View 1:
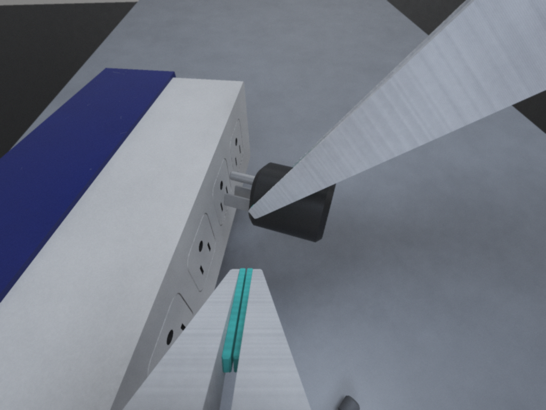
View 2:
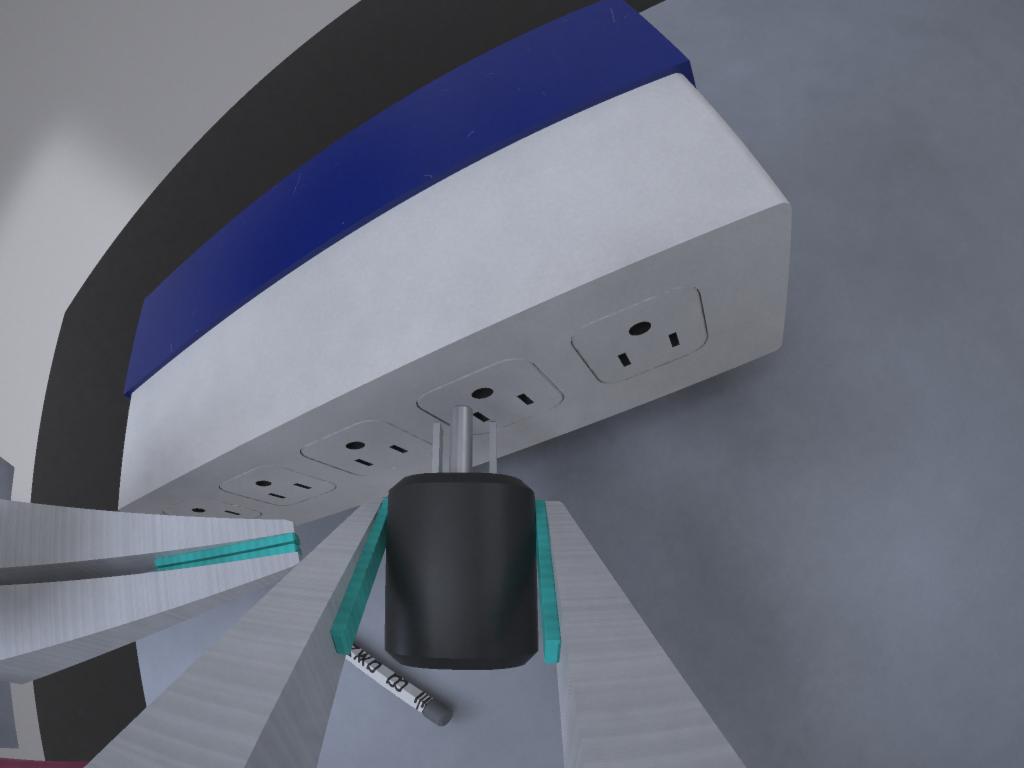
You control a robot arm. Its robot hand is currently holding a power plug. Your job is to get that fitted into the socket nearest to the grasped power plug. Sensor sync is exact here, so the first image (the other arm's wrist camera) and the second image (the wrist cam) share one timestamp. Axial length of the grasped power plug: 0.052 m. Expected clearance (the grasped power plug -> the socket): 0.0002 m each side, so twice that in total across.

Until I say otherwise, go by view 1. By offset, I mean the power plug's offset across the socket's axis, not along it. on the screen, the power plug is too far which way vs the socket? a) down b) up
b

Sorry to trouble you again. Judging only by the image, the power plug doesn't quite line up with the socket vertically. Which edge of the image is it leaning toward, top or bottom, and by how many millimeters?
Top, 4.1 mm

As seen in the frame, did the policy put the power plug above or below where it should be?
Above

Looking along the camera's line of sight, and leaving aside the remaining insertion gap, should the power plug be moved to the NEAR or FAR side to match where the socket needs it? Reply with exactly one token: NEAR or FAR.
FAR

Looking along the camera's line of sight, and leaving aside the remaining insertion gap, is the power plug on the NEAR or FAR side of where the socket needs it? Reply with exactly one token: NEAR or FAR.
NEAR

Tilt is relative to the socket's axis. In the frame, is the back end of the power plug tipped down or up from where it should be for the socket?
down

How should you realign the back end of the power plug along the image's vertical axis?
Tilt it up

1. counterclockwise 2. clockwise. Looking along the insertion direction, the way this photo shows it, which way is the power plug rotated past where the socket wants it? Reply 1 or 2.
2

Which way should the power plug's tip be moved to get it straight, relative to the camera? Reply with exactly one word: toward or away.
toward
